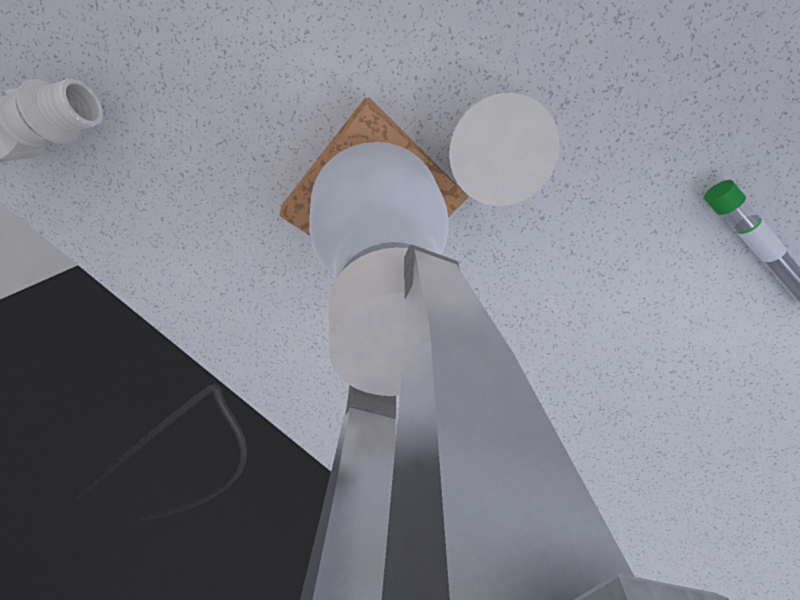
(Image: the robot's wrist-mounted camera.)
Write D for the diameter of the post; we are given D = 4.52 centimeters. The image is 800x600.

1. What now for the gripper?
It's lined up and straight, so push it straight on.
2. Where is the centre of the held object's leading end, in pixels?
(393, 302)
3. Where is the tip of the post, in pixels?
(390, 288)
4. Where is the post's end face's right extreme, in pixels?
(443, 279)
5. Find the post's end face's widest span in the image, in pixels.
107 px
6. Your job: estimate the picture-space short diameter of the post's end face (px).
85 px
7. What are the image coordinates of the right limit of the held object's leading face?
(456, 290)
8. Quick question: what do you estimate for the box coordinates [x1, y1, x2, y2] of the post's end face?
[336, 242, 443, 328]
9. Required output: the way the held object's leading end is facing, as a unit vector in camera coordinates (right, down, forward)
[-0.13, -0.63, 0.77]
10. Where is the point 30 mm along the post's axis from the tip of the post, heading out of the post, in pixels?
(400, 340)
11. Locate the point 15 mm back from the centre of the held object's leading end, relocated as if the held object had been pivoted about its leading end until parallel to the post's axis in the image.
(398, 327)
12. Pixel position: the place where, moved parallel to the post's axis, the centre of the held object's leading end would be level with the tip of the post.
(391, 288)
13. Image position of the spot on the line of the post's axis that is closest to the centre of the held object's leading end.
(393, 302)
